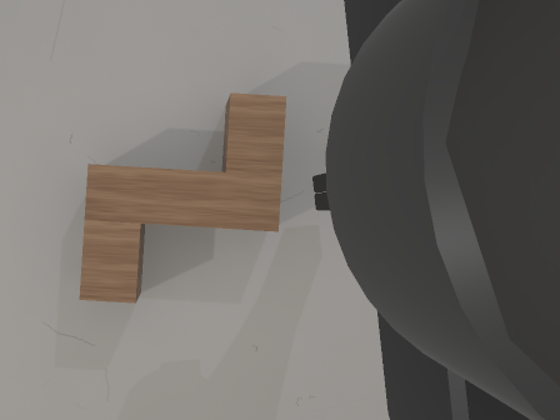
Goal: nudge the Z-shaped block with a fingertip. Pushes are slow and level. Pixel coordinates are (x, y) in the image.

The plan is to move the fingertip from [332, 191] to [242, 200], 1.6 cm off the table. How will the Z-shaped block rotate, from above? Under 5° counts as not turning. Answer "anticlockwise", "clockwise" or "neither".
neither
